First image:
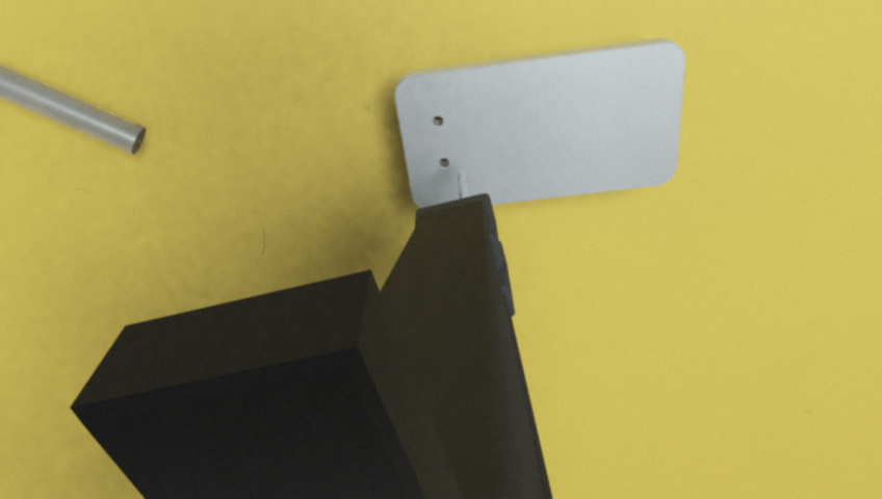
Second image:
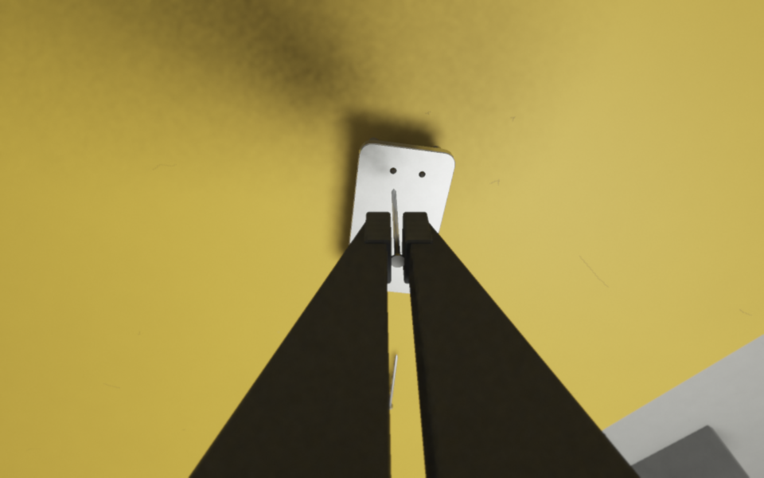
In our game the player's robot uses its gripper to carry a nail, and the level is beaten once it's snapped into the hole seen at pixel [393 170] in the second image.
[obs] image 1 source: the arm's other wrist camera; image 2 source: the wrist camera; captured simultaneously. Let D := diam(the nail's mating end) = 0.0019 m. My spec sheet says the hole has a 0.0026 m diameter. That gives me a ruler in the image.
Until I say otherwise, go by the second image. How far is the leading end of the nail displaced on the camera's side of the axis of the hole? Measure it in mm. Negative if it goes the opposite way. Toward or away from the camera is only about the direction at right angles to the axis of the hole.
-4.5
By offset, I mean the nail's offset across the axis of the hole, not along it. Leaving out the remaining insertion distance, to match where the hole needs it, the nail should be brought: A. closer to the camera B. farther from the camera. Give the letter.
A
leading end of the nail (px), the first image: (461, 169)
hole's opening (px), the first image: (443, 163)
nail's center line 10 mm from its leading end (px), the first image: (462, 187)
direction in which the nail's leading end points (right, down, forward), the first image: [0.00, -0.53, 0.85]
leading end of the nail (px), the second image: (393, 188)
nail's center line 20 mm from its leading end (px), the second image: (395, 214)
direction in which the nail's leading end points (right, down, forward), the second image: [0.00, -0.53, 0.85]
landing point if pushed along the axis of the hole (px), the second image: (393, 181)
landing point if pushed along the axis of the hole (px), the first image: (461, 158)
